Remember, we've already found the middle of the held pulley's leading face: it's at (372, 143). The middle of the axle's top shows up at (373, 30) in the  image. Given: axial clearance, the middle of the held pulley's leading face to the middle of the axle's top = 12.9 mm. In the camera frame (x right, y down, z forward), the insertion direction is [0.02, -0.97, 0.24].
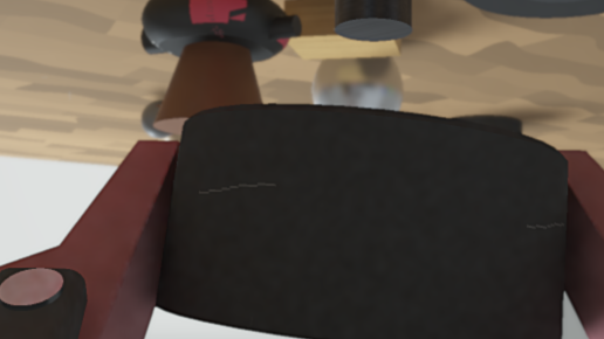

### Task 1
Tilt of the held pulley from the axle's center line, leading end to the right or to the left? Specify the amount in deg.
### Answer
Right, 5.0 degrees
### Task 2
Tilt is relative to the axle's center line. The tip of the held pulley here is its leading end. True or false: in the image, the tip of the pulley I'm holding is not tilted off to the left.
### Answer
True
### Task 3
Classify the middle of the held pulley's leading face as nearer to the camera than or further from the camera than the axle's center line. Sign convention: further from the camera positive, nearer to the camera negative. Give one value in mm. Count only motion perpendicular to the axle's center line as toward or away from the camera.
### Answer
2.0
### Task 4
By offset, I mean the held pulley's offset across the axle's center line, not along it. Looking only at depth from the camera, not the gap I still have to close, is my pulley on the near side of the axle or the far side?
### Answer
It's on the far side.
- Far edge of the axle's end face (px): (373, 41)
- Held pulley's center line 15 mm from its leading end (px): (359, 278)
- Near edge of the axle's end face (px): (373, 18)
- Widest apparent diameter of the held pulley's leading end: 386 px
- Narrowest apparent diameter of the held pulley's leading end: 60 px
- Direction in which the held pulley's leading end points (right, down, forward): [0.11, -0.97, 0.23]
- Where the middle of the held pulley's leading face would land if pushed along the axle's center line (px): (373, 35)
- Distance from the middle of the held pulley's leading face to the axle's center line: 2.0 mm
